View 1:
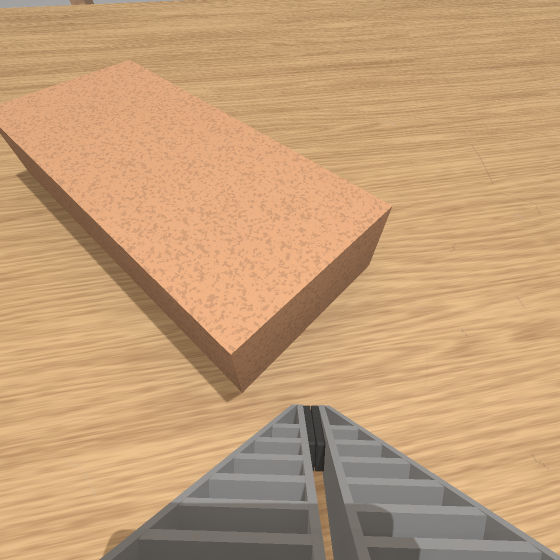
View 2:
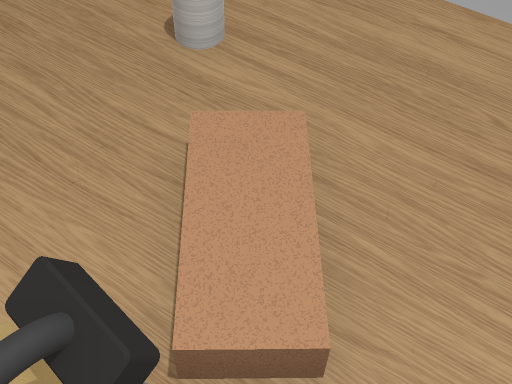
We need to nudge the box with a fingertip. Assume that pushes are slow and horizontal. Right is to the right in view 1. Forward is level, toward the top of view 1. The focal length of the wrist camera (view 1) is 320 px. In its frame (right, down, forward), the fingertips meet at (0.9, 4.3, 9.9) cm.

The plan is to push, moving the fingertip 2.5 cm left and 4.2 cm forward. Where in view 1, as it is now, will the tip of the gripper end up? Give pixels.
(239, 301)

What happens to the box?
It slides along with almost no turn.
